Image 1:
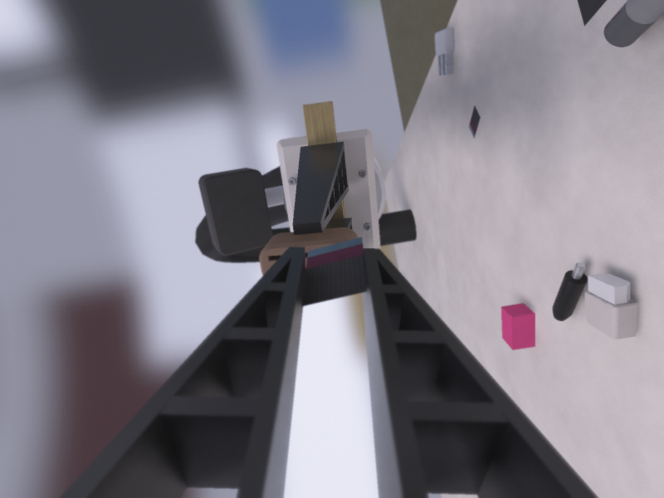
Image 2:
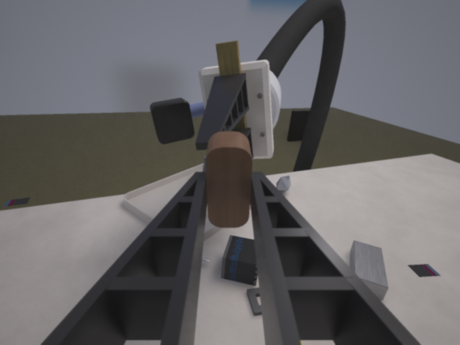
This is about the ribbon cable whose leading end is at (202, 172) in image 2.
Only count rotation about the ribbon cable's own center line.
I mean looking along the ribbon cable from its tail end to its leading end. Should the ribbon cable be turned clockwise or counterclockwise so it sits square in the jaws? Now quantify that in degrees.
18° clockwise
